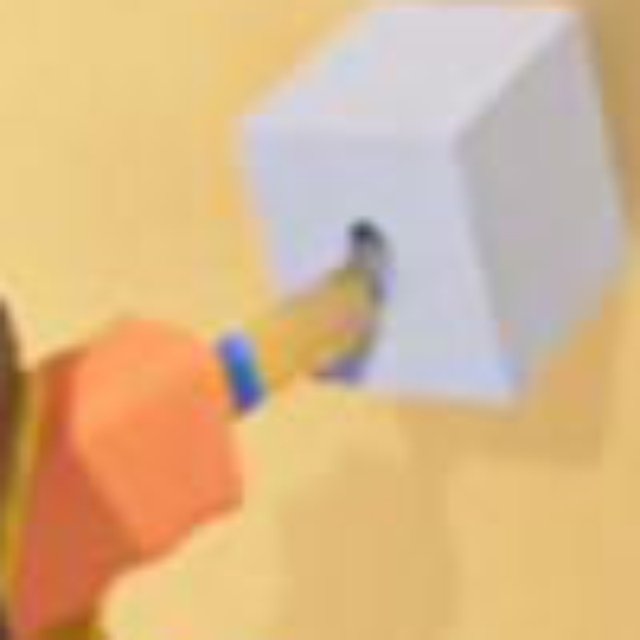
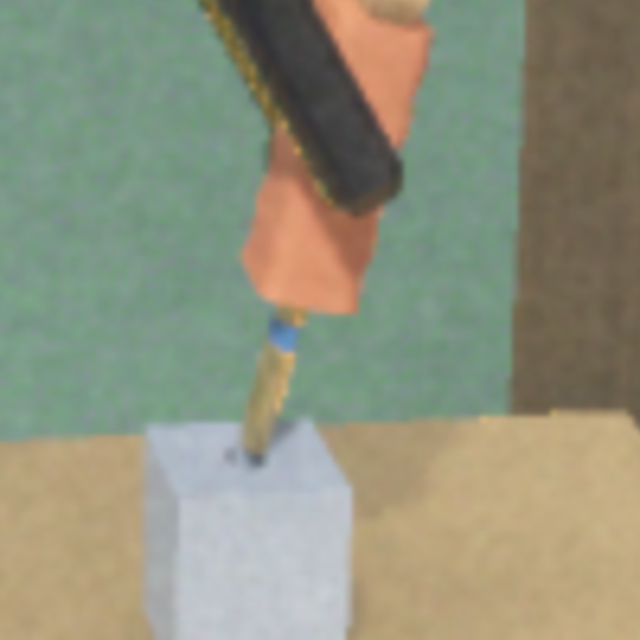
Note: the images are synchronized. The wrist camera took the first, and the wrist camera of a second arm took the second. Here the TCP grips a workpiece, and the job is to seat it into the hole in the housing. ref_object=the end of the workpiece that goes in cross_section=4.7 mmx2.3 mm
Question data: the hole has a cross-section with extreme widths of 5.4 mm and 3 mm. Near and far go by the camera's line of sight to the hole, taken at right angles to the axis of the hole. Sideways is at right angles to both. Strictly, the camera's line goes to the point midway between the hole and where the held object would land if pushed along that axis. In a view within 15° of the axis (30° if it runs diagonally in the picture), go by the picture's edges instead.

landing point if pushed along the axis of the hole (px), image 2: [252, 448]
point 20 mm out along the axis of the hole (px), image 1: [179, 474]
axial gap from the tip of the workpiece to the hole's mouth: 0.5 mm
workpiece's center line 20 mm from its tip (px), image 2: [318, 213]
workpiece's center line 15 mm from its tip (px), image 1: [163, 419]
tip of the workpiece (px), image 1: [360, 296]
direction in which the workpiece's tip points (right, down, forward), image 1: [0.68, -0.31, 0.67]
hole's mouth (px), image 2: [245, 457]
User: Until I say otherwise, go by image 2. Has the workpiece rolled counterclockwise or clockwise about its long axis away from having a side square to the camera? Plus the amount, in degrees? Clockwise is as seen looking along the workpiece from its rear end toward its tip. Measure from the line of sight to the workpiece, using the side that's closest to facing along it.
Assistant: Unclear from this view: somewhere between 2 degrees clockwise and 49 degrees counterclockwise. I'd look again from closer, or from another side.
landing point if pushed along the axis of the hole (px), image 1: [364, 292]
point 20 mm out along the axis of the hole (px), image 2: [249, 214]
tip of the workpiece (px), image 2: [252, 443]
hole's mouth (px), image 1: [372, 265]
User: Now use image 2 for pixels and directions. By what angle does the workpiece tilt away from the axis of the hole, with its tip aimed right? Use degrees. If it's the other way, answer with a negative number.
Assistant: -14
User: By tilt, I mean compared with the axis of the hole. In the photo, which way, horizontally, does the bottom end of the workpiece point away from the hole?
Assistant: Left
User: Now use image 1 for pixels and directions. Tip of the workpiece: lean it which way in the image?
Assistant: Left
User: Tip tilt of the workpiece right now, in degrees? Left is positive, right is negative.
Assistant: -12°
